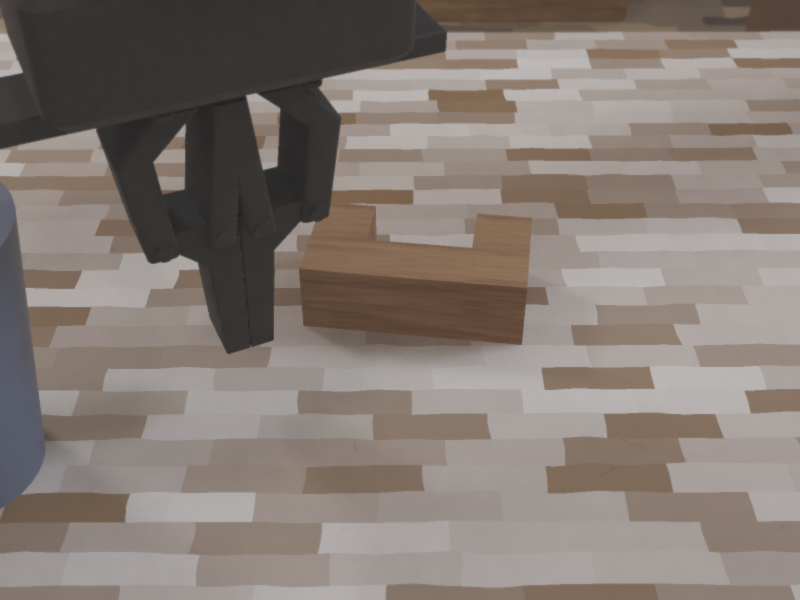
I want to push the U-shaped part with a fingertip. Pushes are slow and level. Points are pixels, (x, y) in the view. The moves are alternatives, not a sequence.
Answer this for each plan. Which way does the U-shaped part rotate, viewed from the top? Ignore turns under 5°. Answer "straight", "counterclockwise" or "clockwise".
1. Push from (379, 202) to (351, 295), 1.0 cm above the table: counterclockwise
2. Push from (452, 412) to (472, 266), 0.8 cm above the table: counterclockwise
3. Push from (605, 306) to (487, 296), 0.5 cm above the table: straight
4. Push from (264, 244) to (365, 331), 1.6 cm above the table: counterclockwise
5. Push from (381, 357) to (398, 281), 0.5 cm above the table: clockwise
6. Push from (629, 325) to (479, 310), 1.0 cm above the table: clockwise
